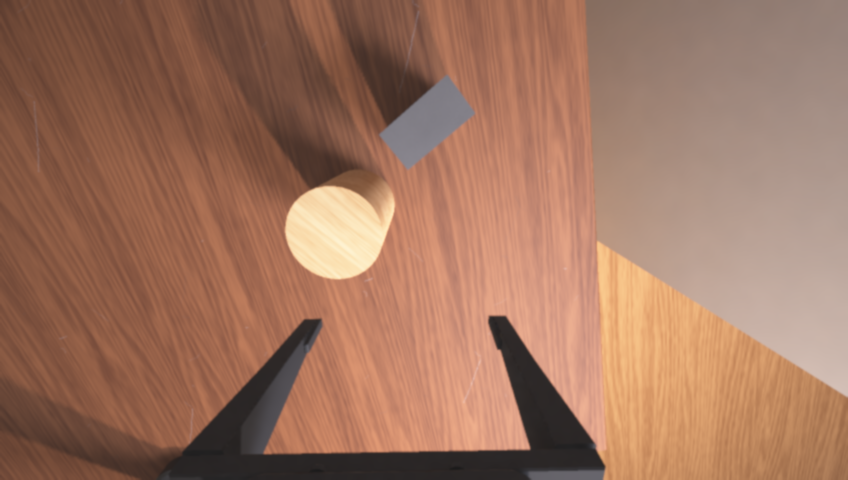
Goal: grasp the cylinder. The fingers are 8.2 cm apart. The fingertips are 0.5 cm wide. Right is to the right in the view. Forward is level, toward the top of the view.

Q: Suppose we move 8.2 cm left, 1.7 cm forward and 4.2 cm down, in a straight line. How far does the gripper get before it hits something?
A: All the way

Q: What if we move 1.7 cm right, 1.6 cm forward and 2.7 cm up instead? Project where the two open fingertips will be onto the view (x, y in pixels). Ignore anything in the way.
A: (341, 324) and (543, 320)

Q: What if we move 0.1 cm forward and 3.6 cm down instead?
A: (339, 288) and (476, 286)

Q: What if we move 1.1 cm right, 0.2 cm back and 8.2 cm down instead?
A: (369, 264) and (482, 262)

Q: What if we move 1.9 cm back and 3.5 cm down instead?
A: (341, 319) and (475, 317)

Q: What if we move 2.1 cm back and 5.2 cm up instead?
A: (288, 446) and (510, 442)

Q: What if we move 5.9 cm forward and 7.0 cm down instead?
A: (344, 182) and (473, 179)

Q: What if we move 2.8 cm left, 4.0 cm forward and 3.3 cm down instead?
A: (281, 226) and (430, 224)

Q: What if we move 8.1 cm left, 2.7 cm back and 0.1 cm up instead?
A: (168, 369) and (327, 366)
